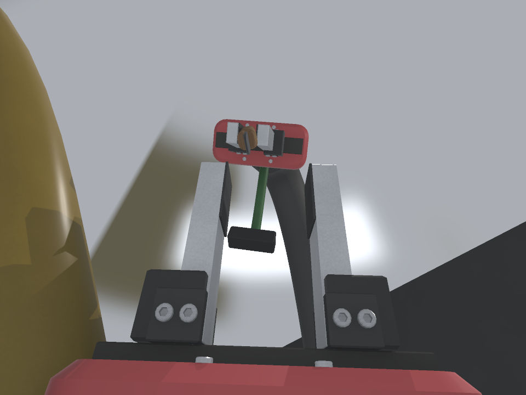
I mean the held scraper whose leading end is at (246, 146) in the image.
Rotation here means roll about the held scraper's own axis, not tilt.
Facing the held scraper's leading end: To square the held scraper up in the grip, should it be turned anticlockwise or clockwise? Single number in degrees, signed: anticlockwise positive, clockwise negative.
-15
